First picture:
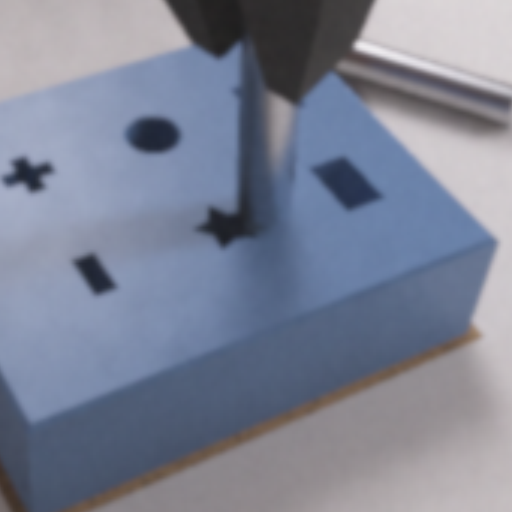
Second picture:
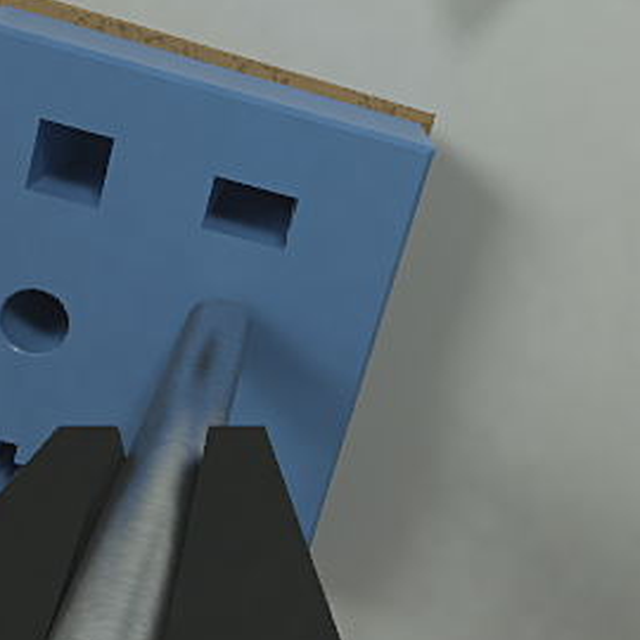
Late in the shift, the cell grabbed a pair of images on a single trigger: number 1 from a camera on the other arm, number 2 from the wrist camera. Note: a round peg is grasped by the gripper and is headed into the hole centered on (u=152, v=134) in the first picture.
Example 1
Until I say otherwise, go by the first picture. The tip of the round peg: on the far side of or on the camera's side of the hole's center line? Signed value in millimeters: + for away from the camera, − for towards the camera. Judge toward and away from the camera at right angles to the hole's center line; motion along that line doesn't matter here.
-21.3
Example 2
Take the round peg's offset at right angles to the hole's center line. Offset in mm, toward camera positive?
21.3 mm
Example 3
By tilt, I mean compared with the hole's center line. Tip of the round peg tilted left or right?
Right
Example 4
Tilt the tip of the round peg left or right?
Left
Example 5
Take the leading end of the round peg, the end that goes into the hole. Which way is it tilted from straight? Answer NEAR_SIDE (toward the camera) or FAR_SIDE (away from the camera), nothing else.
FAR_SIDE
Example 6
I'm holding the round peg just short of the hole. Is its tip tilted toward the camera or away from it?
Away from the camera.
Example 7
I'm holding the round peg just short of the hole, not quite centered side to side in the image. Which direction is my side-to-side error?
Rightward.
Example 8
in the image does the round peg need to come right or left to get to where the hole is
left
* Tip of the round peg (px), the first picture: (264, 204)
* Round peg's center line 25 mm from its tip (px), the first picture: (269, 111)
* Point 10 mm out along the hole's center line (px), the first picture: (154, 98)
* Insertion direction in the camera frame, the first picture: [-0.05, 0.69, 0.72]
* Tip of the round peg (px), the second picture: (218, 327)
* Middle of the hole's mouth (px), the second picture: (33, 322)
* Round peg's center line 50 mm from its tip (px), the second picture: (154, 514)
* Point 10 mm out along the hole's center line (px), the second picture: (13, 345)
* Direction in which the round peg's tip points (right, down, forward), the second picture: [0.00, -0.29, 0.96]
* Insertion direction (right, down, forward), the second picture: [-0.02, -0.22, 0.98]
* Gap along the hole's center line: 2.4 mm
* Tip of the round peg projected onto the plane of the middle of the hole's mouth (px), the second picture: (220, 322)
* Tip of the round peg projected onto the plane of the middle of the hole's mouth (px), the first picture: (262, 213)
